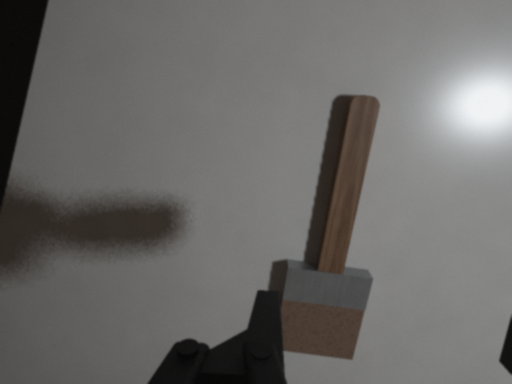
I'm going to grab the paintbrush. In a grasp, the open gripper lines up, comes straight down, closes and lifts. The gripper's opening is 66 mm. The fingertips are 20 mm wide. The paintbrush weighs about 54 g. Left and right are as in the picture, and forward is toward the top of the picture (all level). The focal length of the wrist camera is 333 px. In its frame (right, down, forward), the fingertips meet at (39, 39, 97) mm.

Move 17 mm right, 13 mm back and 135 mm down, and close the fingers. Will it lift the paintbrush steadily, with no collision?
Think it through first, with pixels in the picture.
Open fingertips: (295, 213) and (391, 217)
Their height above the table: 7 mm
Way in: clear.
The fingers overlap it by 5 mm from their tips.
Width at the pads: 19 mm
Once gripped, the pads press on it head-on.
Weight: about 54 g
Center of mass: (328, 268), 42 mm horizontally from the middle of where it's gripped
The pads can hold that.
Answer: Yes.

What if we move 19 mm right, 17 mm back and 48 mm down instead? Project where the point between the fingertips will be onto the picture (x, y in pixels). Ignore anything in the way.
(392, 291)

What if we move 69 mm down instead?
(340, 235)

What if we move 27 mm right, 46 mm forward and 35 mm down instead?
(448, 152)

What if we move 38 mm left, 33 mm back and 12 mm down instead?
(262, 383)

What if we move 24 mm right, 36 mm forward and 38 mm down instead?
(430, 178)

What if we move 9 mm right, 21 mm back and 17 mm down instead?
(394, 347)

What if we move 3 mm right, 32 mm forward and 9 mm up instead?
(429, 238)
